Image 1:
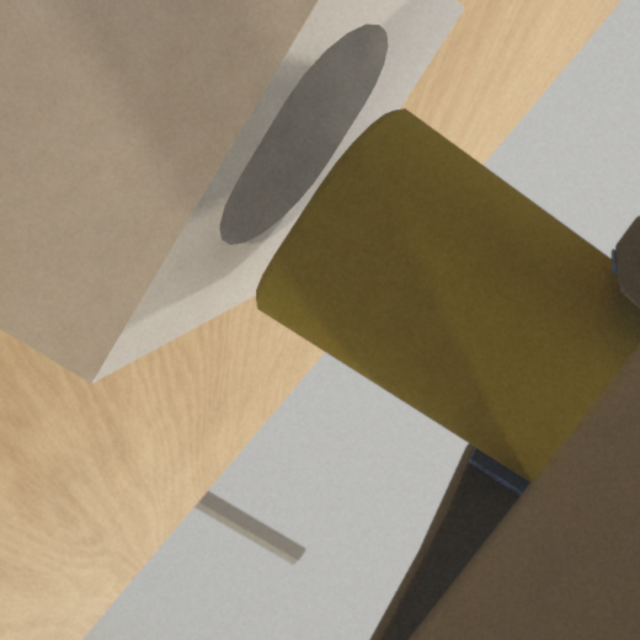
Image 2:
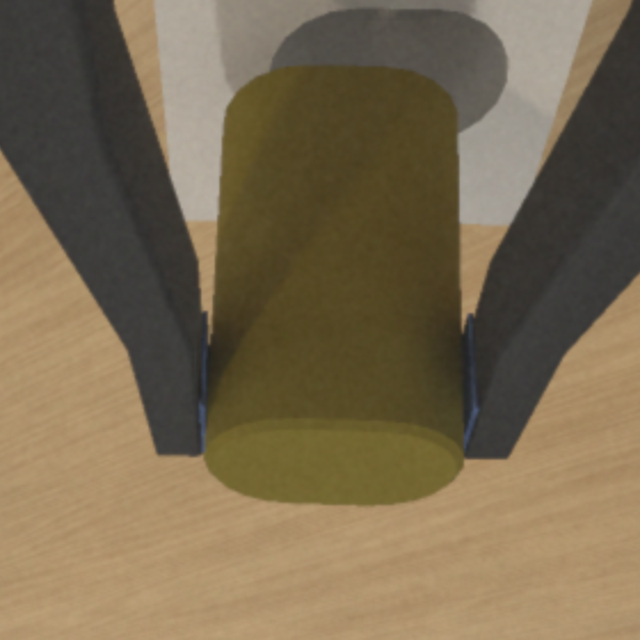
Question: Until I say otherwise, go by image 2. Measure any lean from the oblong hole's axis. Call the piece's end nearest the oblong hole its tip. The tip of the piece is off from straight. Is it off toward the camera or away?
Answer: toward
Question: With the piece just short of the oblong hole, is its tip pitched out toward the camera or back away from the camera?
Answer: Out toward the camera
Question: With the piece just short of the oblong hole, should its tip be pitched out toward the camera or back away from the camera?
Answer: Back away from the camera
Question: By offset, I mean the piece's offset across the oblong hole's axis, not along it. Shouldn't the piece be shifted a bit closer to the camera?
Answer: Yes
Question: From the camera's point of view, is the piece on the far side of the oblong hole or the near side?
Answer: The far side
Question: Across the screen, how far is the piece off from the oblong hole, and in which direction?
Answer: 8.4 mm to the left
